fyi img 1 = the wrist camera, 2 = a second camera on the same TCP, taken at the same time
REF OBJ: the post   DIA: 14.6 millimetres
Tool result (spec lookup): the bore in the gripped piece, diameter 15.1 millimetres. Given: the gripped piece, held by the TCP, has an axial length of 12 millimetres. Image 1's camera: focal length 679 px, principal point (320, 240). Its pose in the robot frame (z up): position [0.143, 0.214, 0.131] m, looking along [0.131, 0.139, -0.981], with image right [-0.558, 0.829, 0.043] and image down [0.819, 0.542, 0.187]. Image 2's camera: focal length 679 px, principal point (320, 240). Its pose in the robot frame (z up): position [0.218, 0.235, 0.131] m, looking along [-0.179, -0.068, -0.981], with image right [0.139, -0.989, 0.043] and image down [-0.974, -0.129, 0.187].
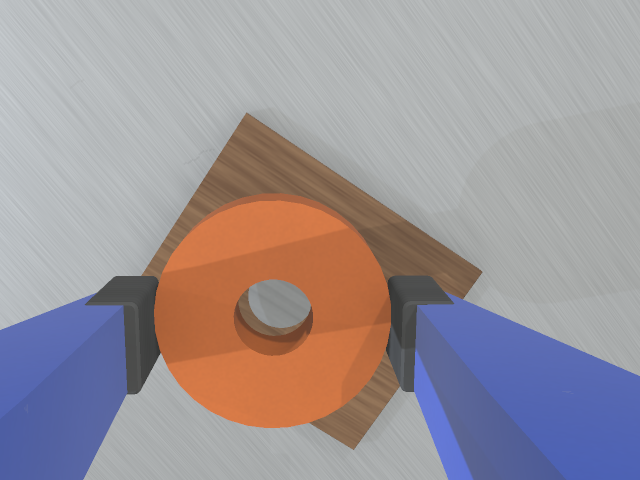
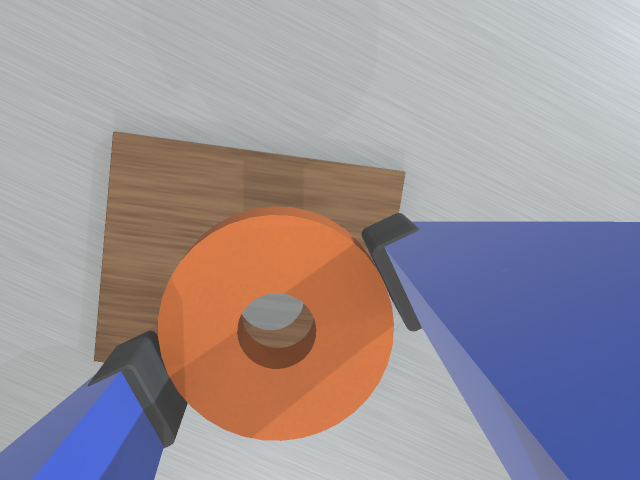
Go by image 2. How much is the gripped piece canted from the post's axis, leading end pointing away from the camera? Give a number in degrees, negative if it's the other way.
0
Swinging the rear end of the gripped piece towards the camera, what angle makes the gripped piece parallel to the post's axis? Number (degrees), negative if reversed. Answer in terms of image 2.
0
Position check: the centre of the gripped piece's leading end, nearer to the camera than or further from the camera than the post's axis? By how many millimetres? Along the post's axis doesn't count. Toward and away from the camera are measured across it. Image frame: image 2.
Further, 0.6 mm
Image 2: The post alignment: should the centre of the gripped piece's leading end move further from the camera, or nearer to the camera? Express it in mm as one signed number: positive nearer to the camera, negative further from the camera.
+0.6
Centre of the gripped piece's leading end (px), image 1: (274, 301)
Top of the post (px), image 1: (281, 296)
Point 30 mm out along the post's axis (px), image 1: (279, 341)
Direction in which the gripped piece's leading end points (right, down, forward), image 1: [-0.04, -0.19, 0.98]
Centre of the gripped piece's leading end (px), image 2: (277, 313)
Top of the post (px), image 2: (270, 298)
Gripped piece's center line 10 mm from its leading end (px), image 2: (277, 328)
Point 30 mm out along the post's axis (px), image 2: (265, 344)
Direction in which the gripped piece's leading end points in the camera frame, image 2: [-0.04, -0.19, 0.98]
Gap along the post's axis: 8.9 mm
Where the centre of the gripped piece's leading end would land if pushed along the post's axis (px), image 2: (278, 301)
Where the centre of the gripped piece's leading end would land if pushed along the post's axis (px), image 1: (275, 289)
